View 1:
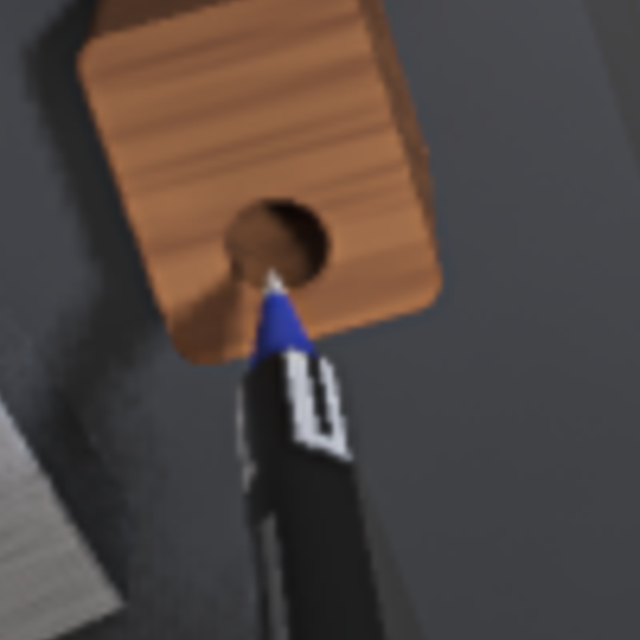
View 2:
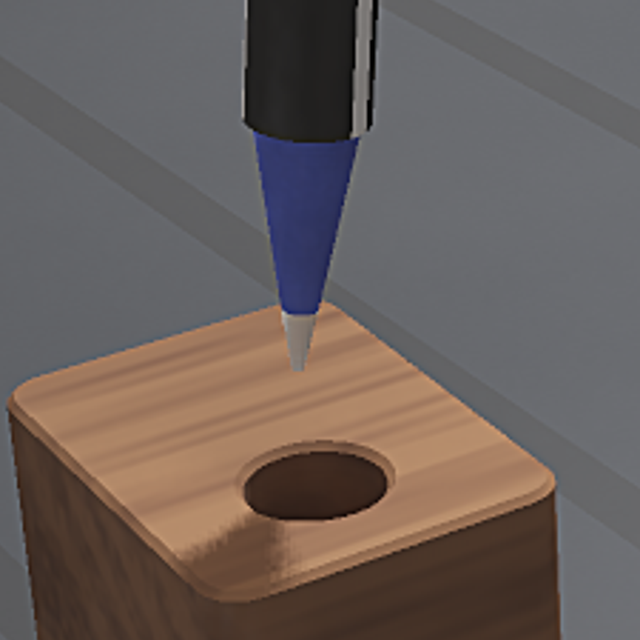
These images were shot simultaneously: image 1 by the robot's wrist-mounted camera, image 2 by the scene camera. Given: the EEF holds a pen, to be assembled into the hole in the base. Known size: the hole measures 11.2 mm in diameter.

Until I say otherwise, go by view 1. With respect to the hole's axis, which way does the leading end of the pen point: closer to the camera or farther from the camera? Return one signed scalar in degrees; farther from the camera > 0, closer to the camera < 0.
+1
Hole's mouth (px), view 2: [315, 480]
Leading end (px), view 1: [271, 276]
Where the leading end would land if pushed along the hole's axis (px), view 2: [305, 468]
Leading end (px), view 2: [297, 368]

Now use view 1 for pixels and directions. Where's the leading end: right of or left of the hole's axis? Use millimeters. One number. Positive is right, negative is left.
-0.4

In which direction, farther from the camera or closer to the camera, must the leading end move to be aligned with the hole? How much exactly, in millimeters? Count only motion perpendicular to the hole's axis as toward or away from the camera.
Farther, 2.1 mm

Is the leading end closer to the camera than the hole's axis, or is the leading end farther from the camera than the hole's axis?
Closer
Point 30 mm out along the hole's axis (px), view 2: [287, 122]
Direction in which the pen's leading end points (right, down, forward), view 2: [-0.08, 0.89, 0.44]
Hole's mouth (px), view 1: [276, 249]
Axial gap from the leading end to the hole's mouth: 8.7 mm
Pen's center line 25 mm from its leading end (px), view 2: [309, 60]

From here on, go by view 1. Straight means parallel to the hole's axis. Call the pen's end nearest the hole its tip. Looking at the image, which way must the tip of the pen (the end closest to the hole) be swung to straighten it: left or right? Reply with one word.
right

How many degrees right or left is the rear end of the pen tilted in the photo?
6° right.
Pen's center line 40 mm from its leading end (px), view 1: [307, 539]
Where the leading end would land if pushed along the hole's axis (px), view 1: [273, 232]
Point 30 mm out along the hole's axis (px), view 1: [267, 423]

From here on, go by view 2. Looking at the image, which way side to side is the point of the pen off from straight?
Left

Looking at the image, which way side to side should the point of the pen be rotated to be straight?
Right
